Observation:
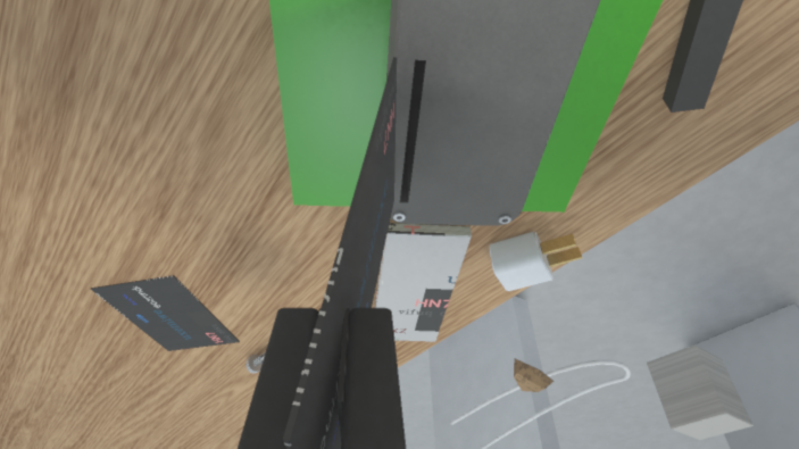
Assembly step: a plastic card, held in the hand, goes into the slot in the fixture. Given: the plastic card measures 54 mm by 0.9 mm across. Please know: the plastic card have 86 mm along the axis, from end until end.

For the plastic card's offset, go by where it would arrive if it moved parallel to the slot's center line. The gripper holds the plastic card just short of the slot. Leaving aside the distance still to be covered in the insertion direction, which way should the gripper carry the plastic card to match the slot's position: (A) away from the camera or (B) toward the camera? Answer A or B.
A
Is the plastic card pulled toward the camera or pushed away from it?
pulled
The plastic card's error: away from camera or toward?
Toward the camera.
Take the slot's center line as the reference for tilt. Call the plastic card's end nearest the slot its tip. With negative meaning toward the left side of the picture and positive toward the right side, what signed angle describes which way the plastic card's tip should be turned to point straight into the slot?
-10°
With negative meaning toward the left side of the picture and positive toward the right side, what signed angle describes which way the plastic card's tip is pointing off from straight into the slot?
+10°
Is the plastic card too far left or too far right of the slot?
left
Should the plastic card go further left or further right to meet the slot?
right
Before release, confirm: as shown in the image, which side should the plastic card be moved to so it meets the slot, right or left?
Right
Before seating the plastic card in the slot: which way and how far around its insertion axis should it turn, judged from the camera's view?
clockwise 3°
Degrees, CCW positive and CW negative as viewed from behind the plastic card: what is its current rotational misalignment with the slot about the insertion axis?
3°
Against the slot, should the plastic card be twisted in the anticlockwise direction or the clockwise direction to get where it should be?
clockwise
